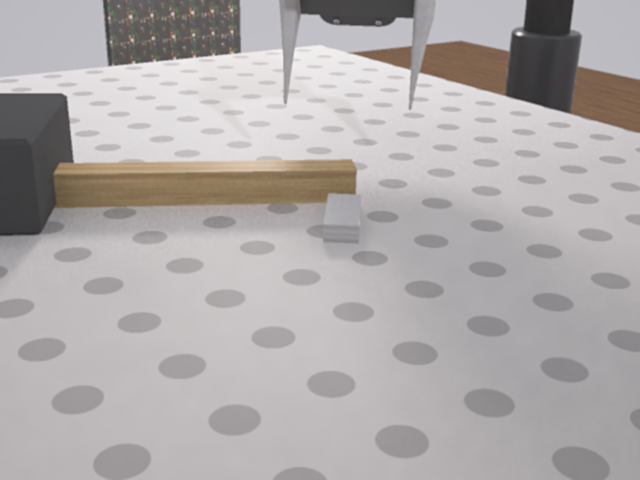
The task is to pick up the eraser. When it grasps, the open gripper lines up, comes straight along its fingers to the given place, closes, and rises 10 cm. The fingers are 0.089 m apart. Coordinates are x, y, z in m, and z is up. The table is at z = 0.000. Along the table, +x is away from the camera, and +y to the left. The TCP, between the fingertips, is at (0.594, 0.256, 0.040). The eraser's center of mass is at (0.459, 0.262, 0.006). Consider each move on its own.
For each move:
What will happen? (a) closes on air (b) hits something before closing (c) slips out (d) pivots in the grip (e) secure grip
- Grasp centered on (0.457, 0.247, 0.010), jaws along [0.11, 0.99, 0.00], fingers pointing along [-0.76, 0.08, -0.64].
e
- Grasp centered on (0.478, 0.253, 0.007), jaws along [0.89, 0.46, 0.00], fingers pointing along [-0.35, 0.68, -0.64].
b
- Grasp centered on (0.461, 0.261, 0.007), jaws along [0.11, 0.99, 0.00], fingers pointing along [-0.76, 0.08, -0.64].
e
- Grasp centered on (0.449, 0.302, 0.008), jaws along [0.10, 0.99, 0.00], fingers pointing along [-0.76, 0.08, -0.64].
b
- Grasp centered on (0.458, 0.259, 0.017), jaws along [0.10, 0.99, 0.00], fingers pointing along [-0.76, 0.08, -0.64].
a
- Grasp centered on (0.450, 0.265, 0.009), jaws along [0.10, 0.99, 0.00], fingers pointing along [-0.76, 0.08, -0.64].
e
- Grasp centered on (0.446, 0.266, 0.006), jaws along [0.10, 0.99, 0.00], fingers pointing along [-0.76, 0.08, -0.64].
e
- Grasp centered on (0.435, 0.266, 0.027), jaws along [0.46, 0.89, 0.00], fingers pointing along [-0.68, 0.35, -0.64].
a
